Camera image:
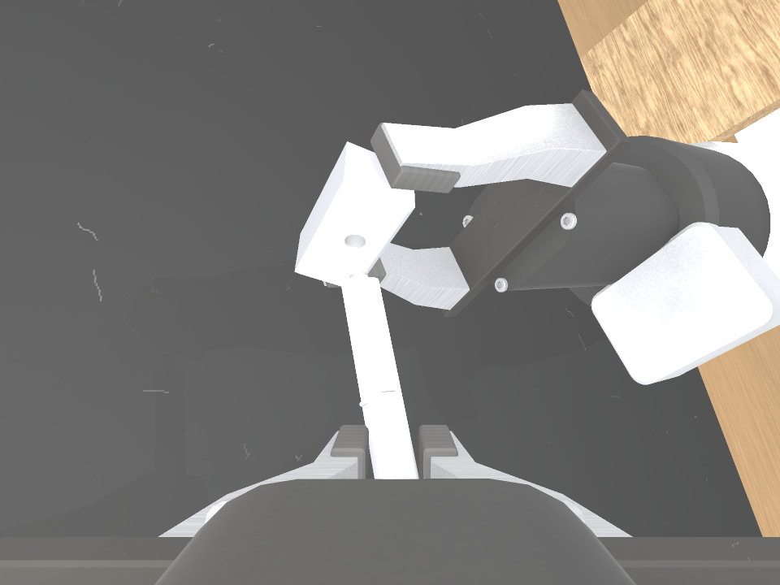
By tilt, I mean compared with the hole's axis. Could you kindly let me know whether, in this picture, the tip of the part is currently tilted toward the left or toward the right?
The tip is tilted toward the left.
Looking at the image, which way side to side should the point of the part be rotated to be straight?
Right
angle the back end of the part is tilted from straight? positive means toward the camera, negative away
-15°
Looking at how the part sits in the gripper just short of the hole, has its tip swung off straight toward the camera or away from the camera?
Its tip has swung 15° toward the camera.
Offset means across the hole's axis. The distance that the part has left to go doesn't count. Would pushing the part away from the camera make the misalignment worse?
Yes
